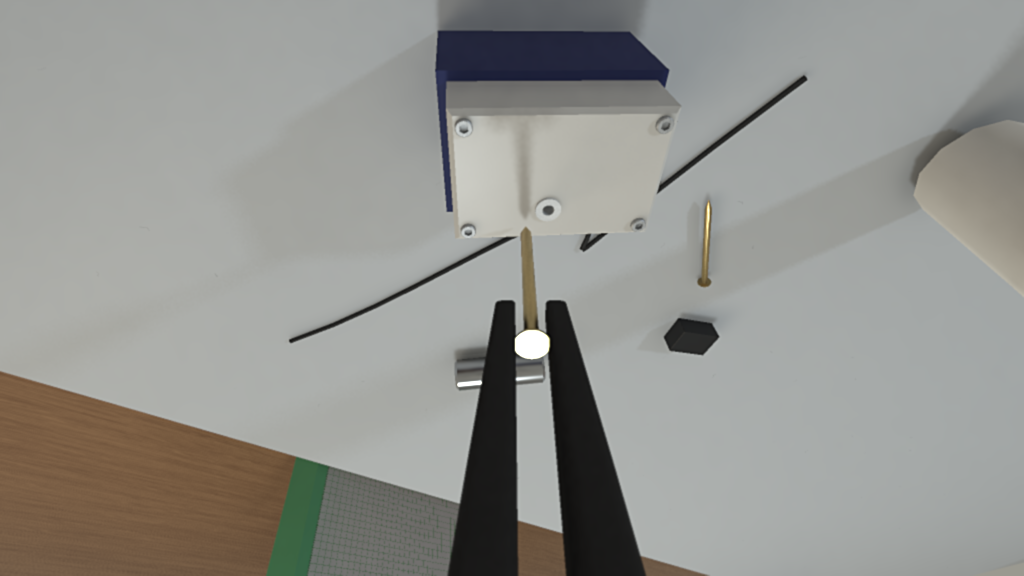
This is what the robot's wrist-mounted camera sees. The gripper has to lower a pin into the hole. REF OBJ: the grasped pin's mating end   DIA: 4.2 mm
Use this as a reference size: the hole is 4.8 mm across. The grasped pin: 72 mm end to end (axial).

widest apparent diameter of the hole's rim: 12 px
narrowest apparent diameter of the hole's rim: 10 px
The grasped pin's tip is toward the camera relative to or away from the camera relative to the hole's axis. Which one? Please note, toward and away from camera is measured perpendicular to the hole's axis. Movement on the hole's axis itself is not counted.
away
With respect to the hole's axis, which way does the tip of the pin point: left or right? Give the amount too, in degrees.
3 deg right
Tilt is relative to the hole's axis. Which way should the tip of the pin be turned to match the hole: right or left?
Left
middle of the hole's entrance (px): (548, 210)
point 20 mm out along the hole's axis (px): (557, 241)
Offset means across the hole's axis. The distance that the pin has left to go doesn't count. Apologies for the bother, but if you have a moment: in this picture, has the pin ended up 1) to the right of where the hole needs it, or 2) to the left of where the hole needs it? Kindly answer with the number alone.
2
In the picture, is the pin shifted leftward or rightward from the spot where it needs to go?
It's shifted leftward.
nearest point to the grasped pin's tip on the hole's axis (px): (549, 213)
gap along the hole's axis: 1.9 mm
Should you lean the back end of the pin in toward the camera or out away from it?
away
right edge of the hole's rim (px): (554, 208)
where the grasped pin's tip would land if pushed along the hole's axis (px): (525, 224)
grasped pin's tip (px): (525, 227)
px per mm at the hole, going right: 2.6
